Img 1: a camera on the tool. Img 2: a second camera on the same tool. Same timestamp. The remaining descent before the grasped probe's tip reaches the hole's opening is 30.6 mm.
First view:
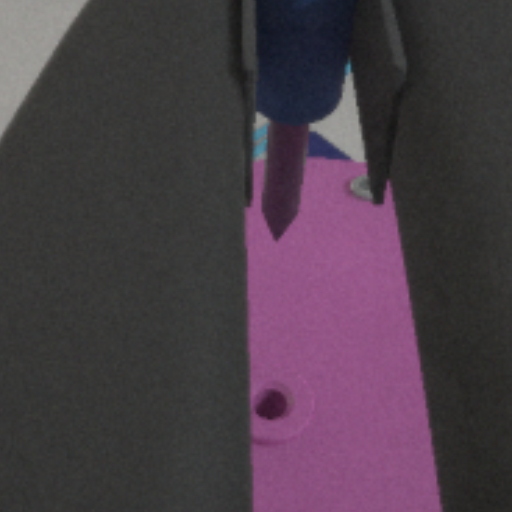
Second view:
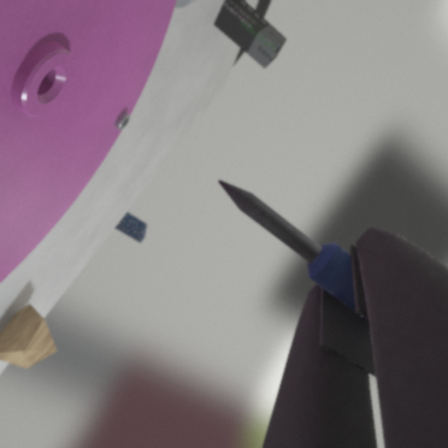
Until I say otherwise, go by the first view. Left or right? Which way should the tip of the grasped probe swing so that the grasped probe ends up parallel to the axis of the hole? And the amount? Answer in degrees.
right, 1°
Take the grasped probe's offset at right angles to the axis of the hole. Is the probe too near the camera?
No
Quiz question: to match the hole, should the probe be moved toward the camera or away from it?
Toward it
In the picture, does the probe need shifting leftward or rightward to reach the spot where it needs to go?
It needs shifting rightward.
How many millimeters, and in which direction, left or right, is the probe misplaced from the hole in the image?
1.2 mm, left
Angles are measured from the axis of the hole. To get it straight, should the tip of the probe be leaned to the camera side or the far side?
Lean it 5° to the camera side.
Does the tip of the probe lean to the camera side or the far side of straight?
It leans to the far side, by 5°.
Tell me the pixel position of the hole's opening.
[270, 400]
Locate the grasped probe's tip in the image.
[276, 239]
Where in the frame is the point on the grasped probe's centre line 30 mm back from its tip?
[294, 78]
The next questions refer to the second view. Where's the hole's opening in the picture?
[51, 85]
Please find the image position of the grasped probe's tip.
[218, 180]
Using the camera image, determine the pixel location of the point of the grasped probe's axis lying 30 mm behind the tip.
[326, 263]
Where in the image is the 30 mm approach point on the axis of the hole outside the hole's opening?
[206, 191]
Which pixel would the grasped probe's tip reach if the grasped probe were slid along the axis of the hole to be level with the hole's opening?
[74, 79]
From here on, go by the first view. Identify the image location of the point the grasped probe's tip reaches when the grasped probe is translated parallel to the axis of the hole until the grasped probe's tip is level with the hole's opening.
[265, 363]
